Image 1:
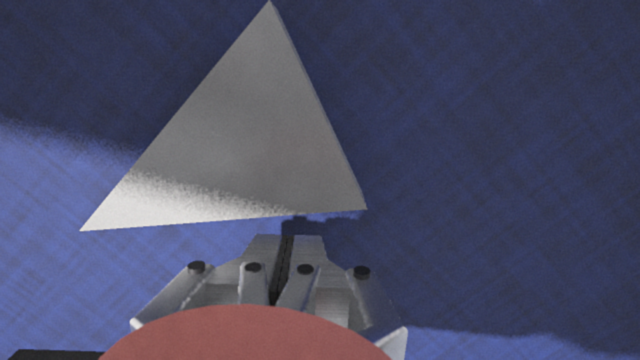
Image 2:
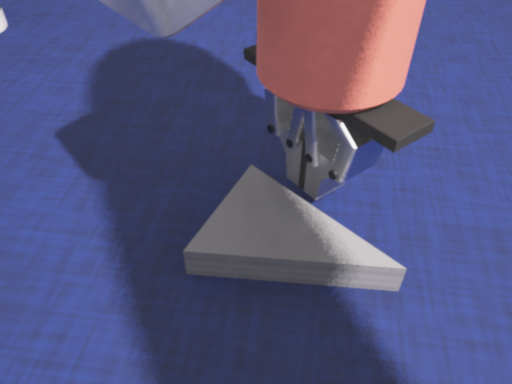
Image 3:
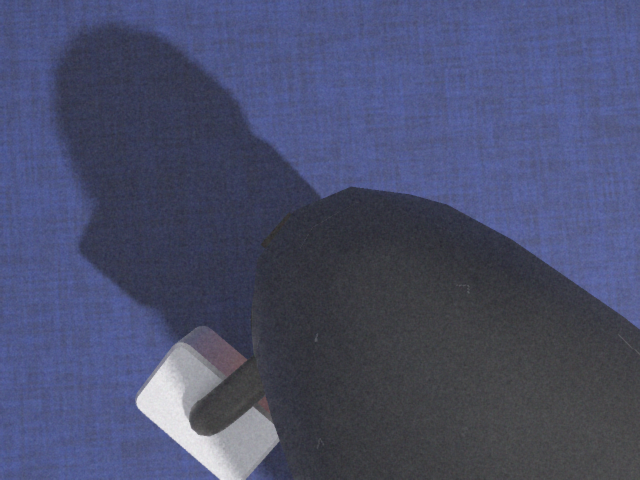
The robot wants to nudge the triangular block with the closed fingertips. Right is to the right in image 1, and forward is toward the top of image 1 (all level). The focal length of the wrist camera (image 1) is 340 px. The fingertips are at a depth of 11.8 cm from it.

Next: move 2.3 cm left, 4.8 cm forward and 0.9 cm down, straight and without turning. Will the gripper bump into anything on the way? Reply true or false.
true
